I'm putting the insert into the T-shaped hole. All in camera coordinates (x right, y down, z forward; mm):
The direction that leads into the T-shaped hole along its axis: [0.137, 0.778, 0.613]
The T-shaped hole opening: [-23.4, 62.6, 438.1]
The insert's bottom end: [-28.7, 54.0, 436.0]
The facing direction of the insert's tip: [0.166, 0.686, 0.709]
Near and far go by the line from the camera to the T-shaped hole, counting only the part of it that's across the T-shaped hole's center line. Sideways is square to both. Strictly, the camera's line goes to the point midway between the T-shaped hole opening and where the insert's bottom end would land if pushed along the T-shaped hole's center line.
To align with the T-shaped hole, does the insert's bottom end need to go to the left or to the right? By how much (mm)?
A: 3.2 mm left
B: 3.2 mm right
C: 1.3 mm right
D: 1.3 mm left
B

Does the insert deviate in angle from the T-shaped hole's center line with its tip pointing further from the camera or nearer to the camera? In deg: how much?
Further, 7.0°

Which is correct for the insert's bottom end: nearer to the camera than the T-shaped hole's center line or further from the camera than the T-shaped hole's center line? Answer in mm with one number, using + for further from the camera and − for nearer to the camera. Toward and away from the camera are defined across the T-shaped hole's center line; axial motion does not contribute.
+4.5

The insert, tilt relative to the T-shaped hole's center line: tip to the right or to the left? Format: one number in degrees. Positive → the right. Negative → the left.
+3.3
